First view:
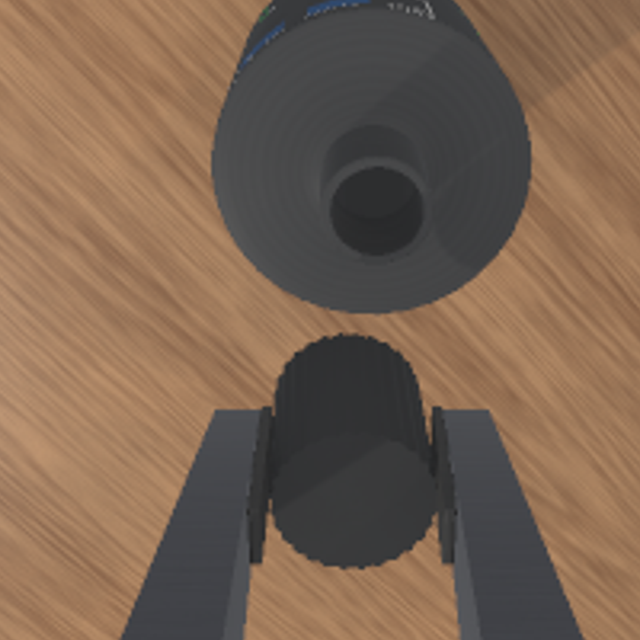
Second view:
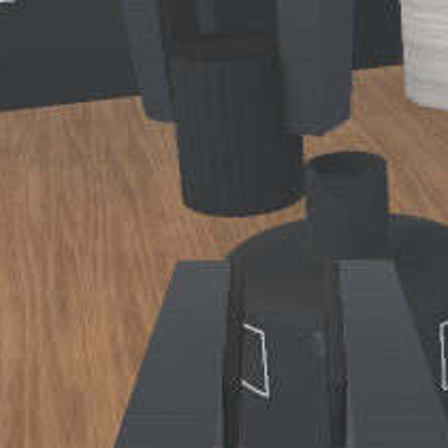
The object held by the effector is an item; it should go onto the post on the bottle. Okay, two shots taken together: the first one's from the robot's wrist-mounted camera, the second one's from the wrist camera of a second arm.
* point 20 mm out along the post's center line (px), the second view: [338, 73]
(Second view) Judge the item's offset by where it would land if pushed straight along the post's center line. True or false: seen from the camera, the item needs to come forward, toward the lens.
False
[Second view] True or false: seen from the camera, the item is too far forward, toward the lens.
True
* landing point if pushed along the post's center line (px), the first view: [347, 388]
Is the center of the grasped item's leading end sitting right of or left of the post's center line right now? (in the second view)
left
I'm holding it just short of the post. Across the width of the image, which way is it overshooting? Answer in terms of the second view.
To the left.
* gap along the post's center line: 3.2 mm
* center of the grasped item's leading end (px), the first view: [347, 398]
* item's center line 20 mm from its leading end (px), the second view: [236, 96]
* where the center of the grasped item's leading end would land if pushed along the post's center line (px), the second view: [245, 209]
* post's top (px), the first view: [377, 211]
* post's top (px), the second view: [344, 163]
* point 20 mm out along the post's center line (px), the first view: [382, 260]
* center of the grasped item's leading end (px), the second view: [243, 194]
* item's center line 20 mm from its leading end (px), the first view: [351, 464]
